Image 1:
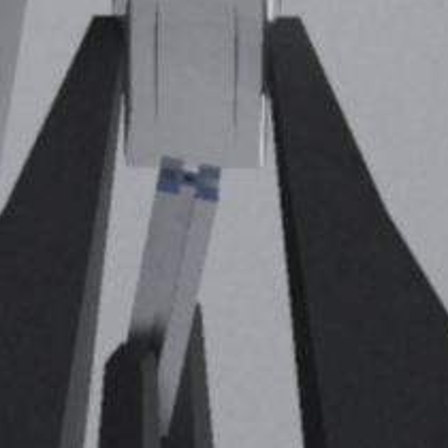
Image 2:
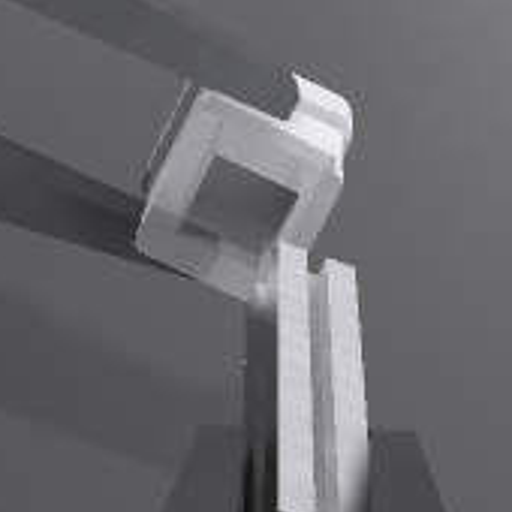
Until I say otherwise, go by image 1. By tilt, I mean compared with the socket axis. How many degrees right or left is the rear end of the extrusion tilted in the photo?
10° left.

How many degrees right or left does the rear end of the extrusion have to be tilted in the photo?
10° right.

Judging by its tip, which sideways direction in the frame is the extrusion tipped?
Right

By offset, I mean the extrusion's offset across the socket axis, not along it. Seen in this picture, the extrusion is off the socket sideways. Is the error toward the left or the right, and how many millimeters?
Toward the left, 1.0 mm

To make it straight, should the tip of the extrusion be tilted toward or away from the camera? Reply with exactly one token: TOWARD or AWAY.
AWAY

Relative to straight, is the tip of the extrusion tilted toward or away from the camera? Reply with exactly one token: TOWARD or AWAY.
TOWARD

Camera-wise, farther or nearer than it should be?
Farther

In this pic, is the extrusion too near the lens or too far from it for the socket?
Too far

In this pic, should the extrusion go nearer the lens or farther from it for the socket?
Nearer
